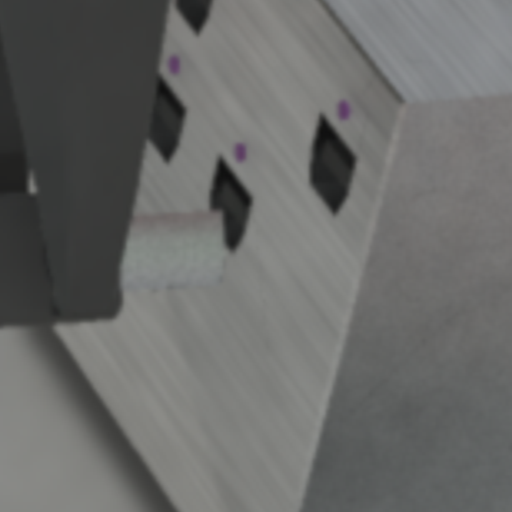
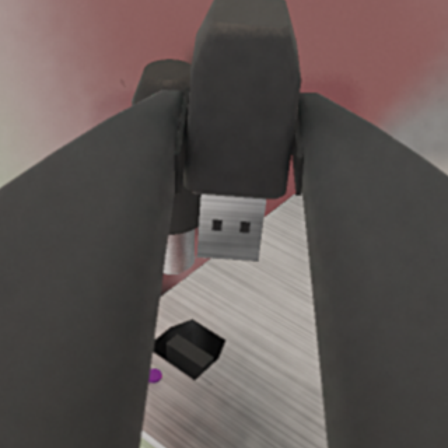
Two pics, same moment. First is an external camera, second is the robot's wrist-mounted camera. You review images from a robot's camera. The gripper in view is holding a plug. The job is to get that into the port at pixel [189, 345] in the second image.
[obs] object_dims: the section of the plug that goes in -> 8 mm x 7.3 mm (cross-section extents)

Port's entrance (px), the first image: (330, 167)
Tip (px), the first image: (209, 249)
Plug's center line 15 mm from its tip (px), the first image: (68, 257)
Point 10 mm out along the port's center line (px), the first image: (239, 176)
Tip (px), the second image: (228, 242)
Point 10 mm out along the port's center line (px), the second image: (190, 286)
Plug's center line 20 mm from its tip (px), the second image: (240, 113)
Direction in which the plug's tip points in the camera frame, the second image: [-0.08, 0.89, 0.46]
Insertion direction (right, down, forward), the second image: [-0.03, 0.90, 0.43]
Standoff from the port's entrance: 11.8 mm
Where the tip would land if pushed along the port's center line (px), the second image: (225, 310)
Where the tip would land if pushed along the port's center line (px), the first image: (315, 239)

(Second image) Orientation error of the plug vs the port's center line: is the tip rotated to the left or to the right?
Left

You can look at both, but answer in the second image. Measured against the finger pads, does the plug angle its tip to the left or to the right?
Left

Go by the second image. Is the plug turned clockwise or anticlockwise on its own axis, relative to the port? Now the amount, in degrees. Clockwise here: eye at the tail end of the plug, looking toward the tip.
Anticlockwise, 38 deg

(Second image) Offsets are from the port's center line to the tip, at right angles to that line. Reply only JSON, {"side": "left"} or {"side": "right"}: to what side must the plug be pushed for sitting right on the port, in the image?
{"side": "left"}

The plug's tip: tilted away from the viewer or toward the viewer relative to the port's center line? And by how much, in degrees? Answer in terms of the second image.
Away, 2 deg

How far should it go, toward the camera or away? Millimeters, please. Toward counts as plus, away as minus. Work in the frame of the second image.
+6.7 mm

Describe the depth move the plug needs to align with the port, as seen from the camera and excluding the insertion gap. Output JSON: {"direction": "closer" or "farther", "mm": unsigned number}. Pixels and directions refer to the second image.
{"direction": "closer", "mm": 6.7}

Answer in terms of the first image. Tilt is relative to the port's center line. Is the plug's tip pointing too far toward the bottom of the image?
Yes

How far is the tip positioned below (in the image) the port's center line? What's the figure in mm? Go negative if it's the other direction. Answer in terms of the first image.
6.9
